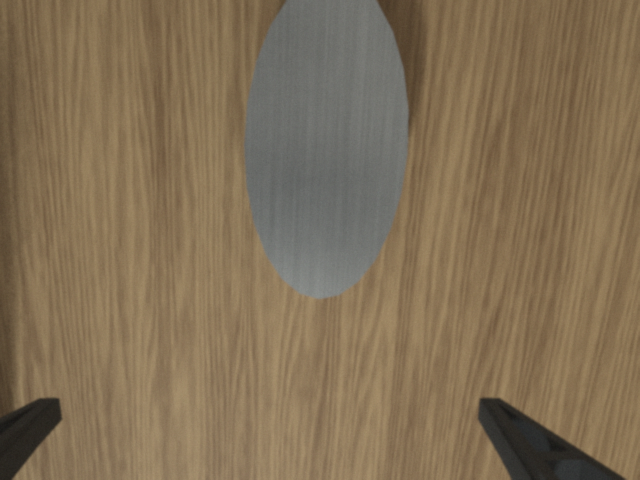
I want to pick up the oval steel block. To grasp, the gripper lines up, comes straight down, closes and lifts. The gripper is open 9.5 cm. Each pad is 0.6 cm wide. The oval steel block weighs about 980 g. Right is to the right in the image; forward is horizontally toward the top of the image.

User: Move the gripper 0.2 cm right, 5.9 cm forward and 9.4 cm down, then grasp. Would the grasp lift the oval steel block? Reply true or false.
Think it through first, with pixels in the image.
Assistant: Open fingertips: (179, 141) and (412, 142)
Their height above the table: 0.7 cm
Way in: clear.
The fingers overlap it by 1.6 cm from their tips.
Width at the pads: 6.0 cm
Once gripped, the pads press on it head-on.
Weight: about 980 g
Center of mass: (325, 148), 0.3 cm horizontally from the middle of where it's gripped
The pads can hold that.
Answer: true
